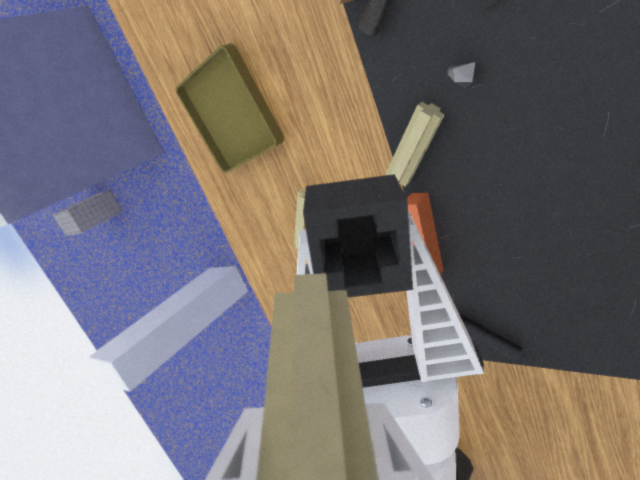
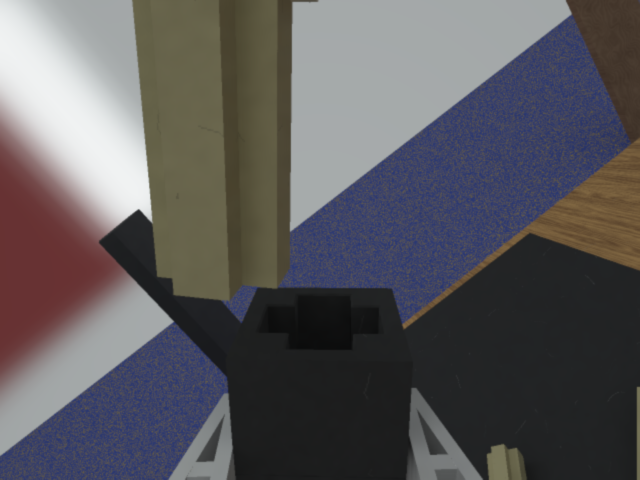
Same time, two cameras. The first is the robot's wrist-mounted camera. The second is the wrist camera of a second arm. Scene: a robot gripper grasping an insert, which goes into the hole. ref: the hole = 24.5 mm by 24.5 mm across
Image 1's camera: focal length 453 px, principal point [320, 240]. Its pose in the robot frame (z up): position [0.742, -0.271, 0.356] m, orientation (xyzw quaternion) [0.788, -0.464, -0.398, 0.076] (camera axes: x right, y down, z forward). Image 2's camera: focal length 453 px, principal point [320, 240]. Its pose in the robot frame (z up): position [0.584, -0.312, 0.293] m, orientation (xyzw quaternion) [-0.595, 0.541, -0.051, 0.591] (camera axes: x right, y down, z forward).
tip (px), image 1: [311, 304]
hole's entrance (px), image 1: [360, 252]
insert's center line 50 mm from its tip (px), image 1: [315, 441]
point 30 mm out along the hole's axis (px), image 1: [368, 303]
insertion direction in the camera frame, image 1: [0.01, -0.41, 0.91]
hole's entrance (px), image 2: [321, 318]
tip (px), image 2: [225, 272]
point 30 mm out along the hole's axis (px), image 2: [320, 172]
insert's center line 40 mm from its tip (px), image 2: [216, 30]
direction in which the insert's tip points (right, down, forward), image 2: [-0.03, 0.95, 0.32]
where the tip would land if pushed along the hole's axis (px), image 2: [230, 338]
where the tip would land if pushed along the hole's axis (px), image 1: [312, 282]

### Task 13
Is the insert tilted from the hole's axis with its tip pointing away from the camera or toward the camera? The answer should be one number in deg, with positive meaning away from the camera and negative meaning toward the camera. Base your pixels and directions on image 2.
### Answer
2.2

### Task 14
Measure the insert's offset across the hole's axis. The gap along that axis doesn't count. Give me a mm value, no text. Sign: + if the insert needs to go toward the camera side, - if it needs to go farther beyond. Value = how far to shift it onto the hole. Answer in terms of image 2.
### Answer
-6

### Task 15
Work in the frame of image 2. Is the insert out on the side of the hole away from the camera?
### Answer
No

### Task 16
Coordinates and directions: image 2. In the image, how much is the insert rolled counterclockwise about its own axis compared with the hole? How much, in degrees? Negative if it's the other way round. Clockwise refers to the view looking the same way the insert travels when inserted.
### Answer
-7.1

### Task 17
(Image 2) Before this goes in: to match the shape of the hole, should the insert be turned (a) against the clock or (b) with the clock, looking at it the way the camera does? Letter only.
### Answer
a

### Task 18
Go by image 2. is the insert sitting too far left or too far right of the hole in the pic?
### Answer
too far left

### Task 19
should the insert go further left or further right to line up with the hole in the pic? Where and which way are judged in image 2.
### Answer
further right

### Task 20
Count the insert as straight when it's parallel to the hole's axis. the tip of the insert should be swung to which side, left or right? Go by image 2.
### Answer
right

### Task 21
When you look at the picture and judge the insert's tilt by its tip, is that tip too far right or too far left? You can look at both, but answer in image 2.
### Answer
The tip is too far left.
